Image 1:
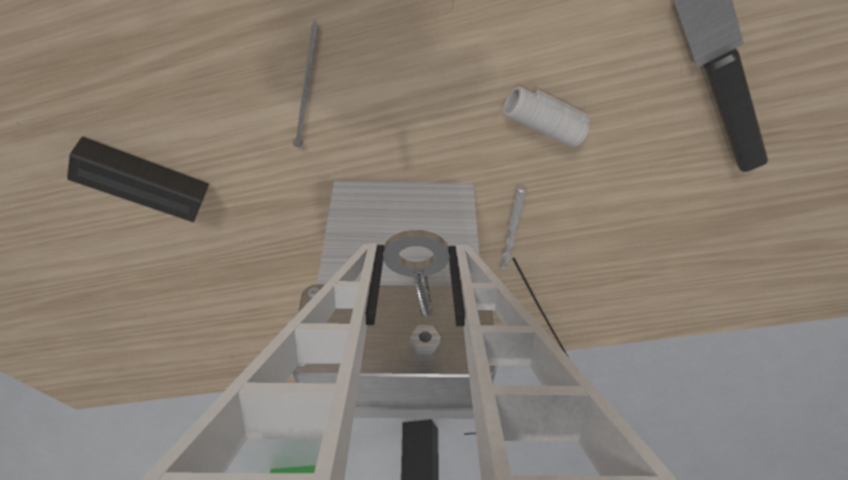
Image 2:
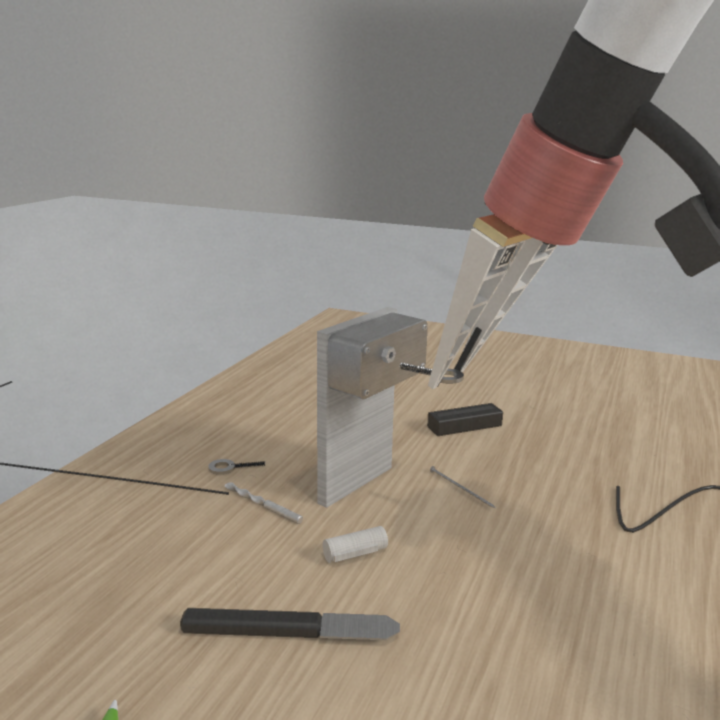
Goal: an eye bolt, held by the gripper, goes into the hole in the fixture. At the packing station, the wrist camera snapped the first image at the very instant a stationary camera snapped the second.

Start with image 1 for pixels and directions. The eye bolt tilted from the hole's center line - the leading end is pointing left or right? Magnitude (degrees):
Right, 7°

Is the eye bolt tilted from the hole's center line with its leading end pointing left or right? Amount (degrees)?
Right, 7°

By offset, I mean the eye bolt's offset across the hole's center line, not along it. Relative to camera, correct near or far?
Near

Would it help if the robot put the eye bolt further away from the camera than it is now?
No

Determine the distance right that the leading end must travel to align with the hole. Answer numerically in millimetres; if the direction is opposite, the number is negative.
-0.1
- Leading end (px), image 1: (426,311)
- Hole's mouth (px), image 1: (425,336)
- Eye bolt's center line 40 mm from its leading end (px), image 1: (415,246)
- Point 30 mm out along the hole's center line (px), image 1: (427,293)
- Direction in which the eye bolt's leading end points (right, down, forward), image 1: [0.10, 0.63, 0.77]
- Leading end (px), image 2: (401,365)
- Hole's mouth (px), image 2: (391,355)
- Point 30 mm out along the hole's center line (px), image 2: (426,365)
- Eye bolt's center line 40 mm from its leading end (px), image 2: (452,377)
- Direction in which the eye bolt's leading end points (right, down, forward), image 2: [-0.85, -0.19, 0.50]
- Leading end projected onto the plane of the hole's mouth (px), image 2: (390,362)
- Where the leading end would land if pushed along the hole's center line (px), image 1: (426,324)
